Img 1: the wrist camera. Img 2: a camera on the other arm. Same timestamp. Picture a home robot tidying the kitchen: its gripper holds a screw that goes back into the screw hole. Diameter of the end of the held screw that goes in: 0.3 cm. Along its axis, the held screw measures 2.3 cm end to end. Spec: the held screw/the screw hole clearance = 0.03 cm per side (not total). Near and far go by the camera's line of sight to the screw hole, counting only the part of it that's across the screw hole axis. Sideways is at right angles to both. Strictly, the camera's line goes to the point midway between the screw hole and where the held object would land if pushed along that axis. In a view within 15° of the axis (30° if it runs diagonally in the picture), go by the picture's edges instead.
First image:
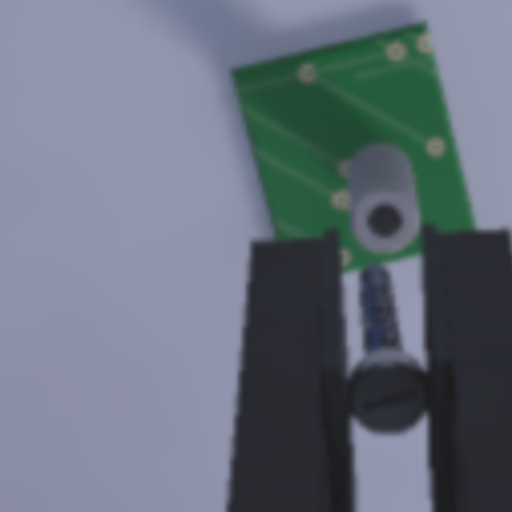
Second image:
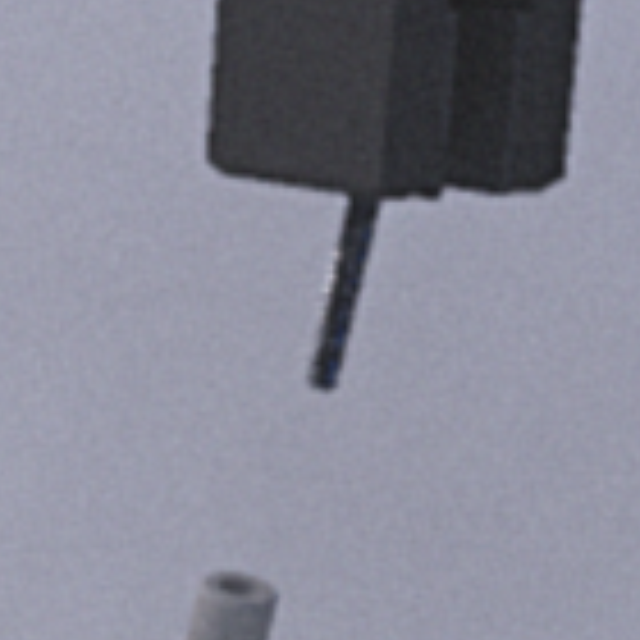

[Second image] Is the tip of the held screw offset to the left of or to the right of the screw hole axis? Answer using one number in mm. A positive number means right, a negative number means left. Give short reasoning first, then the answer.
Tip at [320, 386], screw hole at [239, 587]
Gap along the axis ≈ 20.6 mm
Pushed straight in, it lands at [268, 597]
Its miss has a component of 30.3 px right
Scale that way ≈ 11.55 px/mm
Offset = 30.3 / 11.55 = 2.6 mm
Answer: 2.6
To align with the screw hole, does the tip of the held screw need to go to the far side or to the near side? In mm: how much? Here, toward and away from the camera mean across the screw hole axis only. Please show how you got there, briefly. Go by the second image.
The second image: tip at [320, 386], screw hole at [239, 587]
The first image: tip at [374, 278], screw hole at [384, 220]
Let g be the gap along the axis, d the offset away from the second image's camera, and s the offset to the right in the second image
s ≈ 2.6 mm
In the second image it looks 18.3 mm out along the axis: 0.91 g + 0.42 d = 18.3
In the first image it looks -1.4 mm across the axis (right is positive): -0.66 d - 0.75 s = -1.4
Solving: g = 20.5 mm, d = -0.8 mm
Answer: Far side, 0.8 mm
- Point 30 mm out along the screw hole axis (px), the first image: [397, 350]
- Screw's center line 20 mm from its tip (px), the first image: [387, 380]
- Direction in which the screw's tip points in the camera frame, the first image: [-0.04, -0.17, 0.99]
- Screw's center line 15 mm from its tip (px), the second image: [359, 222]
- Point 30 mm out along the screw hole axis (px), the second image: [314, 275]
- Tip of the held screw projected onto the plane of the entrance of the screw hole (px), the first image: [369, 199]
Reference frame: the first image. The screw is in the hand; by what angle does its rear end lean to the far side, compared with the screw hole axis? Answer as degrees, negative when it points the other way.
-1
